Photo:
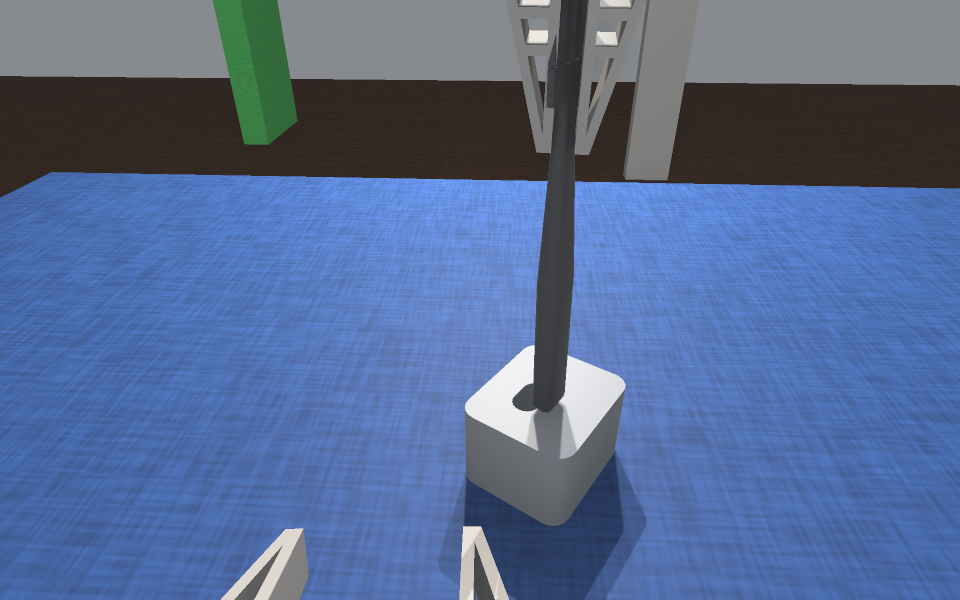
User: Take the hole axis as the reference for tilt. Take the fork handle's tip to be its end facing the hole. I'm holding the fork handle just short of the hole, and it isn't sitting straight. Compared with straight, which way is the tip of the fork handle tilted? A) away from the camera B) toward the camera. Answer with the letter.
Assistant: A
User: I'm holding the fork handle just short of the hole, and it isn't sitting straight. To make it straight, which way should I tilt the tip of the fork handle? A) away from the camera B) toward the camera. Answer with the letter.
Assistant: B
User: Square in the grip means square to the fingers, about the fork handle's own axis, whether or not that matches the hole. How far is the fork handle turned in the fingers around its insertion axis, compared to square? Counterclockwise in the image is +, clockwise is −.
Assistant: -27°
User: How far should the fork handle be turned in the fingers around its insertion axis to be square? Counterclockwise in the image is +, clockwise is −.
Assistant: 27°
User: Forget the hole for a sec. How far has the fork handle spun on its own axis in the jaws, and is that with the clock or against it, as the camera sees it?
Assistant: 27 degrees with the clock
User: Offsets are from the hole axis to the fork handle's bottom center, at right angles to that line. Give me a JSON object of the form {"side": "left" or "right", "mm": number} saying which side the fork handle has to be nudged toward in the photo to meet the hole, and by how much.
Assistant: {"side": "left", "mm": 7.0}
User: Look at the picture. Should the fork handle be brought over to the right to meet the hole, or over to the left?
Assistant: left
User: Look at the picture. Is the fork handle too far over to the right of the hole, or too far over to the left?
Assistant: right
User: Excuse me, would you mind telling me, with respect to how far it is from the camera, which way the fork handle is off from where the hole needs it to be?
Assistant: Too near the camera
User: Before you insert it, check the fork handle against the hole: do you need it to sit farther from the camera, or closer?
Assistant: Farther
